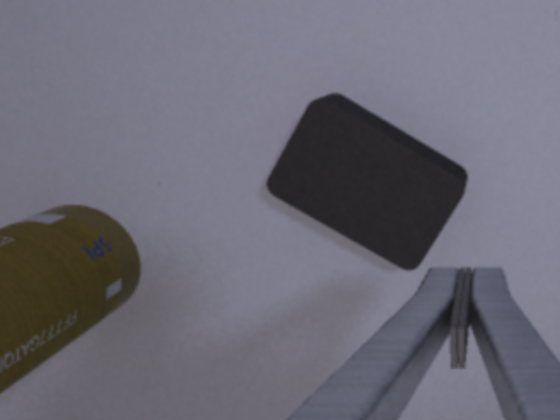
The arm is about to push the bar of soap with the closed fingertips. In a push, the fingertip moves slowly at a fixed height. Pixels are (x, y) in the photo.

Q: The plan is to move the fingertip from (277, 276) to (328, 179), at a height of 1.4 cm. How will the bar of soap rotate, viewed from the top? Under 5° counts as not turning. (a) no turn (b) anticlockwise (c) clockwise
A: c
